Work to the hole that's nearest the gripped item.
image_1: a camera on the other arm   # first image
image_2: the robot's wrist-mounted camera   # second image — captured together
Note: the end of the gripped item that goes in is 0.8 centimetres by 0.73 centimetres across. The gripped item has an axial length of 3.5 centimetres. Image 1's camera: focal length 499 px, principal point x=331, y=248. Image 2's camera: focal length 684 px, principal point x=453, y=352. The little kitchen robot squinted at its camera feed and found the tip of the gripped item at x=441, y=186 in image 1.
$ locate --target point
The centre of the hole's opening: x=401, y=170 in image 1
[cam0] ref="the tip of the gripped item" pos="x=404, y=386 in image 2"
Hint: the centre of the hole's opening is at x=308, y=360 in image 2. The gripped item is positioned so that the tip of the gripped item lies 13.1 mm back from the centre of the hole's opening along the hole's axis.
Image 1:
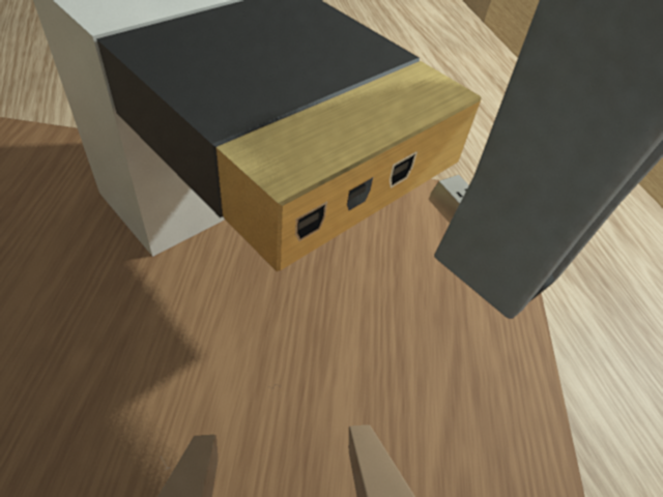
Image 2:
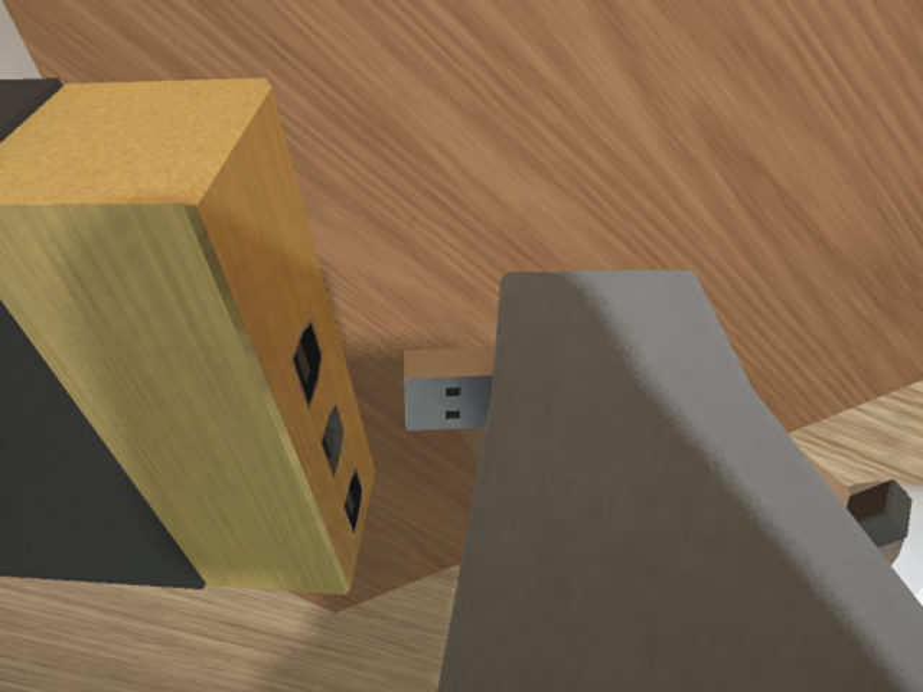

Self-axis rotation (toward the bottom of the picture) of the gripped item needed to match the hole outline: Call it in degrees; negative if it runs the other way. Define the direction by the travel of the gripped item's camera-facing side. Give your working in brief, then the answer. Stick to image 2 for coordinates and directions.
Across its leading end, its midline runs from x=403, y=359 to x=405, y=411
Matched to the hole, that would run from x=403, y=363 to x=405, y=407
So it's rolled about 10° toward the top of the picture
Answer: 10

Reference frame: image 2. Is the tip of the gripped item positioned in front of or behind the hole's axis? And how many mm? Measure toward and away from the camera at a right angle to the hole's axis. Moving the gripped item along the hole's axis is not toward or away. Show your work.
Image 2: leading end at x=404, y=386, hole at x=308, y=360
Image 1: leading end at x=441, y=186, hole at x=401, y=170
Let g be the gap along the axis, d the offset away from image 2's camera, and s the offset downward in image 2
s ≈ 2.9 mm
In image 2 it looks 11.6 mm out along the axis: 0.95 g + 0.32 d - 0.01 s = 11.6
In image 1 it looks -2.6 mm across the axis (down is positive): 1.0 d - 0.07 s = -2.6
Solving: g = 13.0 mm, d = -2.4 mm
Answer: 2.4 mm in front

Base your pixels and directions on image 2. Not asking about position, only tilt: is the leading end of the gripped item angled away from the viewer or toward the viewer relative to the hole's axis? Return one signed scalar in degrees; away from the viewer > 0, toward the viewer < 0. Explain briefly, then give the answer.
If it were straight, the gripped item would be seen about 79° from end-on
It's seen about 90° from end-on
Its tail end leans 90 - 79 = 11° away from the viewer, so its leading end points toward the viewer
Answer: -11
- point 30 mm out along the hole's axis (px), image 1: x=490, y=235
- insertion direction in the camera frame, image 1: [-0.67, -0.60, 0.44]
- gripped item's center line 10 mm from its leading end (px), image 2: x=485, y=383
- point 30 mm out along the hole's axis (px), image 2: x=544, y=365
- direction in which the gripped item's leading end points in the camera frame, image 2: [-1.00, 0.03, -0.07]
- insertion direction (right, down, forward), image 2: [-0.99, -0.02, 0.12]
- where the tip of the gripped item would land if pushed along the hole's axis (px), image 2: x=301, y=383
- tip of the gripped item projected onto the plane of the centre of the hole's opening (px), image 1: x=404, y=160
